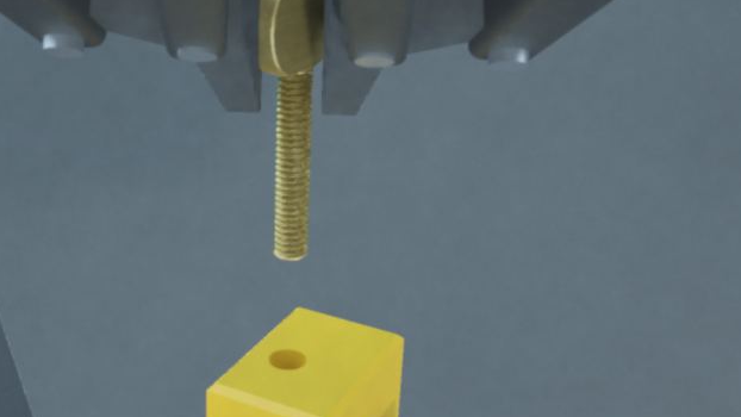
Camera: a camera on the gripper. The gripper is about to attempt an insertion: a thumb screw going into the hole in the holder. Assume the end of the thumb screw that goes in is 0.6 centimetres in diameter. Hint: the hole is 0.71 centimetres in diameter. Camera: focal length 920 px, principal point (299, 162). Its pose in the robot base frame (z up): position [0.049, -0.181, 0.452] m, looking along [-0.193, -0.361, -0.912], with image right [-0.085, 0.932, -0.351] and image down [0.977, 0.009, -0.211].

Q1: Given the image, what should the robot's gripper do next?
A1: It's lined up and straight, so push it straight in.
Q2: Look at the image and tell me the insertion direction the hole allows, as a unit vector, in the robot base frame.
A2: [0.86, -0.14, -0.50]
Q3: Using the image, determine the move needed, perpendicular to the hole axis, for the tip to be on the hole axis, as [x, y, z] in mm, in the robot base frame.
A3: [0.0, 0.0, 0.0]
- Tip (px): (290, 253)
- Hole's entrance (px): (287, 359)
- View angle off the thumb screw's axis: 65 degrees
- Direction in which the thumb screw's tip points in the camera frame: [-0.03, 0.94, 0.34]
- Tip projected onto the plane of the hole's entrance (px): (287, 359)
